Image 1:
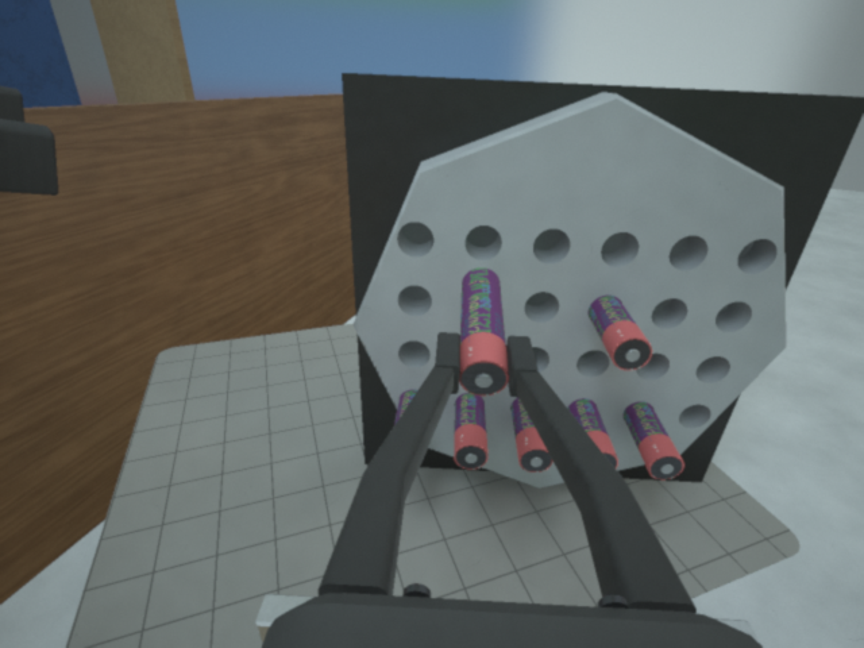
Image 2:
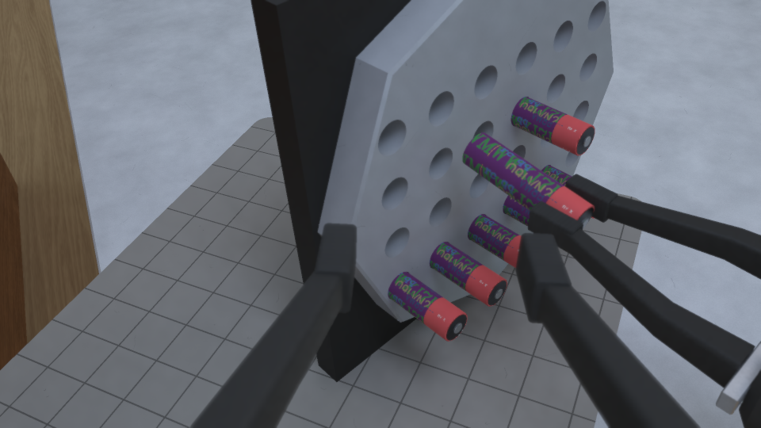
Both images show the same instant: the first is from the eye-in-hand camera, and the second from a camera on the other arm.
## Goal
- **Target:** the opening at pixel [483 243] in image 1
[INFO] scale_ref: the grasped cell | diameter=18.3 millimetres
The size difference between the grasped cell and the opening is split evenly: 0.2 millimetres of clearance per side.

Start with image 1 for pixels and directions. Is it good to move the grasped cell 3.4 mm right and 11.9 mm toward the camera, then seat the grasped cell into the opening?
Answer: No. Swing the grasped cell's rear end 2° right and 8° toward the camera, pivoting on its tip. Then make that move, and push it straight in.
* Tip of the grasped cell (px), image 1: (480, 283)
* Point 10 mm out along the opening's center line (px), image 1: (484, 249)
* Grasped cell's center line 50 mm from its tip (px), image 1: (482, 352)
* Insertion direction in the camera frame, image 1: [0.03, -0.48, 0.88]
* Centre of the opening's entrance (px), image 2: (441, 108)
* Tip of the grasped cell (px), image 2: (474, 148)
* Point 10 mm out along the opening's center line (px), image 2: (456, 116)
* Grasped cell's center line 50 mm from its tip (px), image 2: (555, 204)
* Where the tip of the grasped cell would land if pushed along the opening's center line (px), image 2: (439, 130)
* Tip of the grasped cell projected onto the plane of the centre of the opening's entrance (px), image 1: (479, 265)

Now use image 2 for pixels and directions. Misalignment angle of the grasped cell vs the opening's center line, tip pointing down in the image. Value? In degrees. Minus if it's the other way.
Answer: -7

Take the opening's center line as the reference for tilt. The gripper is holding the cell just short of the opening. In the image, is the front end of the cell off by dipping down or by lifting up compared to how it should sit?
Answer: up
